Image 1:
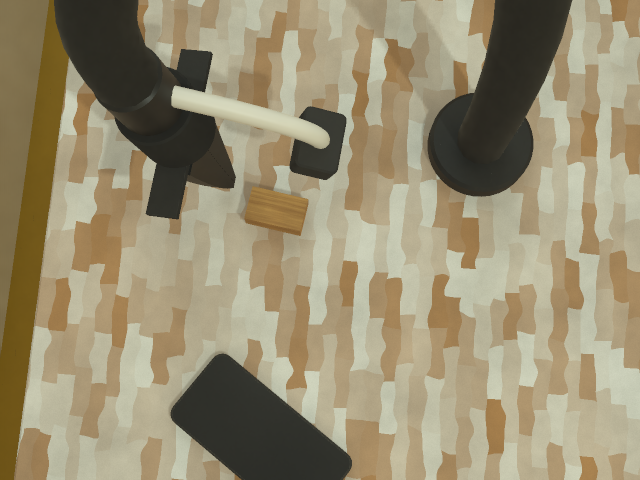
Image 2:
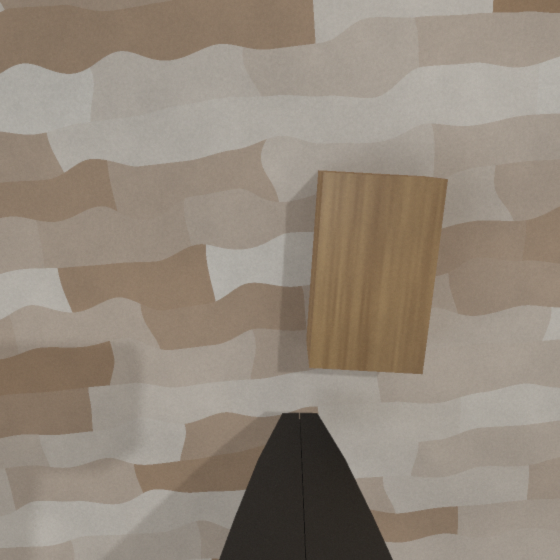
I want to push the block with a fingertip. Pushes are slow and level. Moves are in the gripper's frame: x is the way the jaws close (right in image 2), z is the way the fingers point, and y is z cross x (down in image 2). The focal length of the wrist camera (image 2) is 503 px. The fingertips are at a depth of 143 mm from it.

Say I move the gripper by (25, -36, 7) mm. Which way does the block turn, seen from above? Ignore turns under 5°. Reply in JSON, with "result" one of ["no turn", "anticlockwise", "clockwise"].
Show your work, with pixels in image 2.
The push goes from (299, 428) to (392, 305).
In image 2, it goes mostly up.
The center of mass is at (368, 269).
The push's line passes right of the center of mass.
Pushing up, right of the center of mass, turns it counterclockwise.
Answer: {"result": "anticlockwise"}

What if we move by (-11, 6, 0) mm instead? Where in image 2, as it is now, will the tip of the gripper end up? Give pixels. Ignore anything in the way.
(261, 443)
